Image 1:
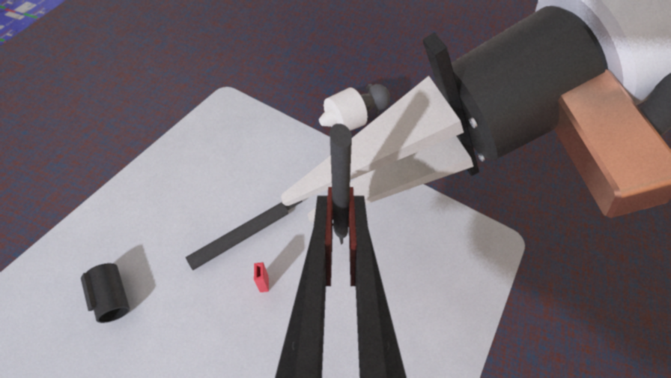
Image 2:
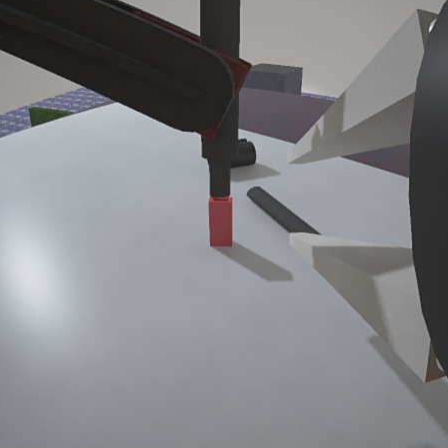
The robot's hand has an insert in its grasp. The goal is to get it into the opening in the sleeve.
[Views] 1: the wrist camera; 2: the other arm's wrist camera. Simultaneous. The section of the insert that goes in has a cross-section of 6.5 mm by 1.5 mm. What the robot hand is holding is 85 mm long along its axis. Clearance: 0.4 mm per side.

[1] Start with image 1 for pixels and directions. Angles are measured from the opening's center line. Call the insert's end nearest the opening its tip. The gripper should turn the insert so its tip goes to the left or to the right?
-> So the tip goes to the left.
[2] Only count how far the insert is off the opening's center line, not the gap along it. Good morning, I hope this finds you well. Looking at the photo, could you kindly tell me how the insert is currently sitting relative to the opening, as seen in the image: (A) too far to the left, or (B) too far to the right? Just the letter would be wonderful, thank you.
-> B
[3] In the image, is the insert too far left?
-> No
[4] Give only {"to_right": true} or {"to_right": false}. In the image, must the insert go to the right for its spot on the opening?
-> {"to_right": false}
